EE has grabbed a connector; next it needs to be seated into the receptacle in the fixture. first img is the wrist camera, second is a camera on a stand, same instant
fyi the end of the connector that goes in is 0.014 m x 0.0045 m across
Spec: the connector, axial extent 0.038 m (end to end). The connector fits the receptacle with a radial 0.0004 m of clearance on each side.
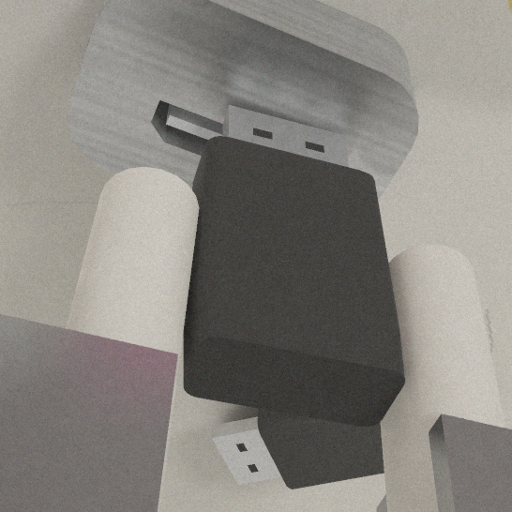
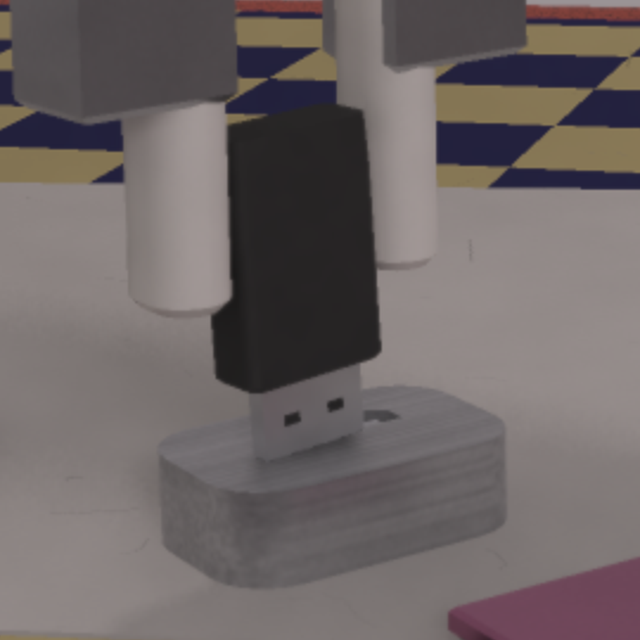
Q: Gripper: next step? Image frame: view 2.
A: Tilt the connector's tail end 2° right, pivoting on its tip. Roll it 6° clockwise, as seen from its tail end. Move the connector 4 mm right and 7 mm farther from the camera. Then slide it straight in.
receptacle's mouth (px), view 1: (212, 140)
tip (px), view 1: (281, 134)
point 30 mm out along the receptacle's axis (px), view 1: (193, 318)
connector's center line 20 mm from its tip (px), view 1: (287, 247)
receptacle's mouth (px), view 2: (338, 424)
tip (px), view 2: (305, 442)
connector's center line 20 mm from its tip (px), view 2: (293, 276)
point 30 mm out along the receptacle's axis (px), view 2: (330, 177)
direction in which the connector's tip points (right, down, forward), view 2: [0.06, 0.98, 0.18]
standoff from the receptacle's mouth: 0 mm
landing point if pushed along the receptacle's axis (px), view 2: (305, 445)
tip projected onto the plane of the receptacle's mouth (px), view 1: (281, 132)
